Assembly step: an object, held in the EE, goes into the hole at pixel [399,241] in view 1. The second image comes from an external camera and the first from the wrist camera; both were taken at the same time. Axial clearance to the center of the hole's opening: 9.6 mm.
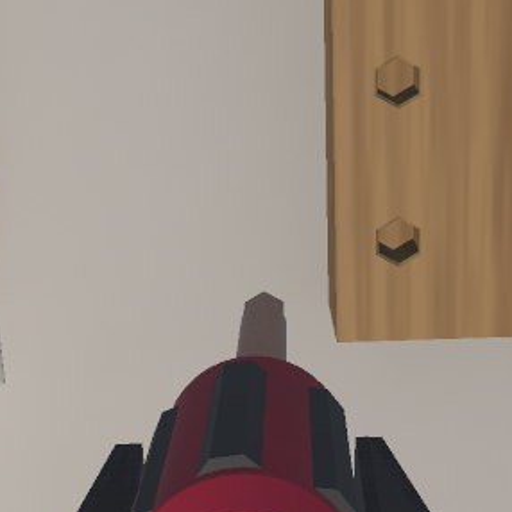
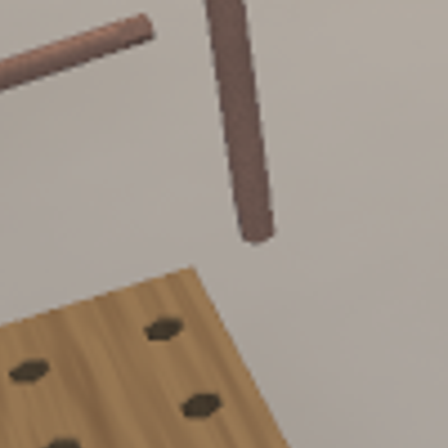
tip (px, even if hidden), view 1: [264, 311]
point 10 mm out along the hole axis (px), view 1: [405, 256]
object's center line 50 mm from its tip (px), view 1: [259, 388]
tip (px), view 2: [257, 234]
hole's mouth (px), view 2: [163, 327]
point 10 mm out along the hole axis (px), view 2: [154, 291]
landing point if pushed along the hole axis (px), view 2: [264, 269]
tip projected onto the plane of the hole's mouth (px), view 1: [263, 296]

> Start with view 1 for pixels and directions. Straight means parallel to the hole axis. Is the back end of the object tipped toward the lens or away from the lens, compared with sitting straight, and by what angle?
Toward the lens, 5.7°

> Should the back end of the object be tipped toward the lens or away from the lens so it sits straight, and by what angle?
Away from the lens, 5.7°

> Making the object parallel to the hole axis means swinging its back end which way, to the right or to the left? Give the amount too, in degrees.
right, 0.9°

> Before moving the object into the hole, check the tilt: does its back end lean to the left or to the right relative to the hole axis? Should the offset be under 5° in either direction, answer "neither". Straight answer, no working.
neither

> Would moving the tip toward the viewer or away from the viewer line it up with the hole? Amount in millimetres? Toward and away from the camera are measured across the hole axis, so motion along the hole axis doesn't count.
toward, 4.7 mm
